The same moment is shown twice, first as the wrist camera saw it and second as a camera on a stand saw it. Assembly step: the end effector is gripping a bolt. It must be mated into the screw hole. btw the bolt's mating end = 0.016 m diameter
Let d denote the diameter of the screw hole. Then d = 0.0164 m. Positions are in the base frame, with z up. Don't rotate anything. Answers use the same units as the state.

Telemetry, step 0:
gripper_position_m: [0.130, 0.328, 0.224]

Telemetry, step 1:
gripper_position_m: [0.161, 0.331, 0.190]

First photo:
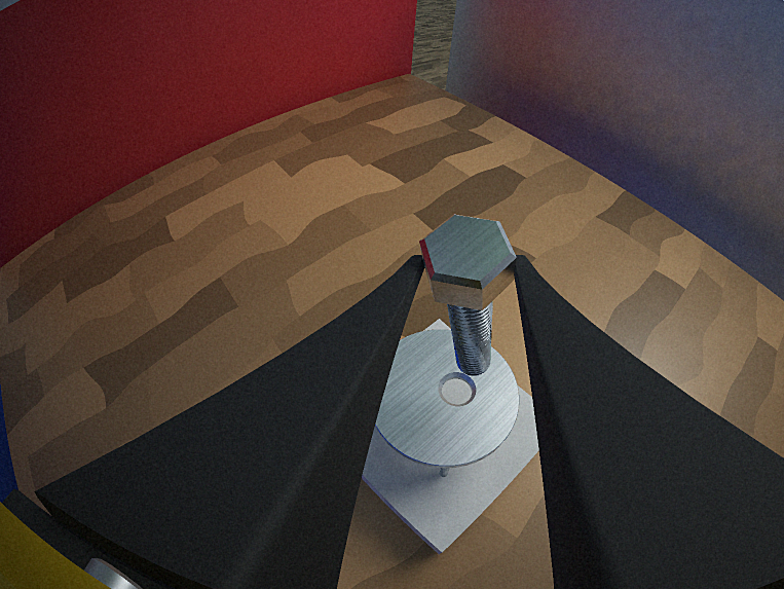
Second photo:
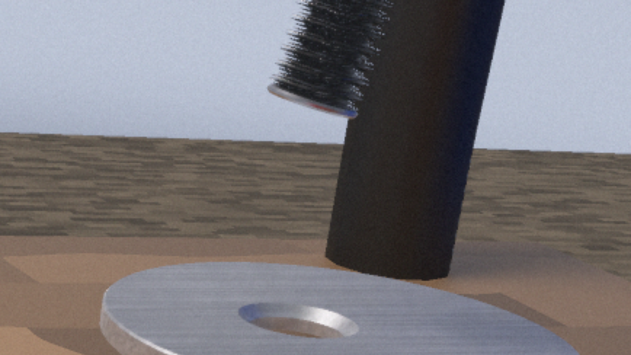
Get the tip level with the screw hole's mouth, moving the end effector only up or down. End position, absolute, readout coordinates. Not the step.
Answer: [0.161, 0.331, 0.154]
